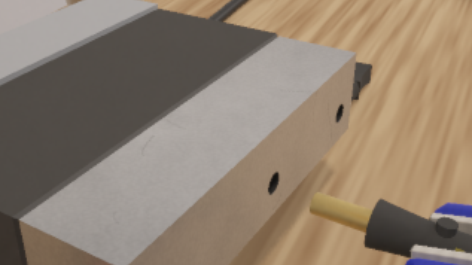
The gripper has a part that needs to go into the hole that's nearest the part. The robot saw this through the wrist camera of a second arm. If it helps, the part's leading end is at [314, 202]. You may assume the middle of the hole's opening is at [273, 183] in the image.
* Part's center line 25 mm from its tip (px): [430, 242]
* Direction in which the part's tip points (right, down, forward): [-0.84, -0.25, 0.48]
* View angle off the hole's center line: 69°
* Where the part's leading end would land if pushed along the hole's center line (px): [270, 187]

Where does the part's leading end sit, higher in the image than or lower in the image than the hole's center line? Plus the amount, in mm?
Lower, 1 mm

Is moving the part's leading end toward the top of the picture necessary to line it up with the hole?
Yes

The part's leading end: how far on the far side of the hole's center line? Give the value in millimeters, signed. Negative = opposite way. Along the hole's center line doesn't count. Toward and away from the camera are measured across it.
-1
